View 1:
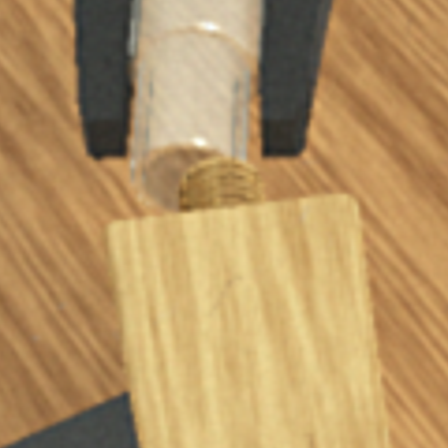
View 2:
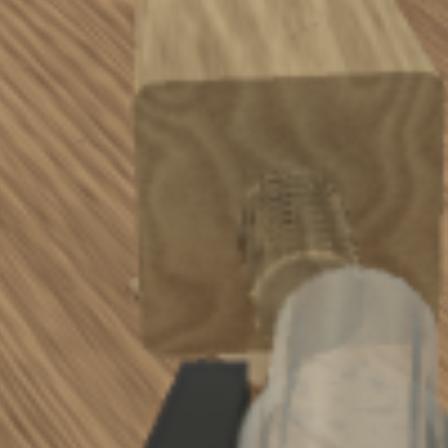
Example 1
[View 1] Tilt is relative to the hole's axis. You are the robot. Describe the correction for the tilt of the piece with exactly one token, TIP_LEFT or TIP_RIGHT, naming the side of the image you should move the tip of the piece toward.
TIP_RIGHT
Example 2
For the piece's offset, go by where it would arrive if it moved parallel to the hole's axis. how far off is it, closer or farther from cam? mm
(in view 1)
closer, 2.0 mm
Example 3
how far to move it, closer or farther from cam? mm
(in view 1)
farther, 2.0 mm
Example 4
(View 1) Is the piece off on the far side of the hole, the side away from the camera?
No
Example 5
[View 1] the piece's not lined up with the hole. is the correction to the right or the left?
to the left
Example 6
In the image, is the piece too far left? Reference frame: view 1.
No
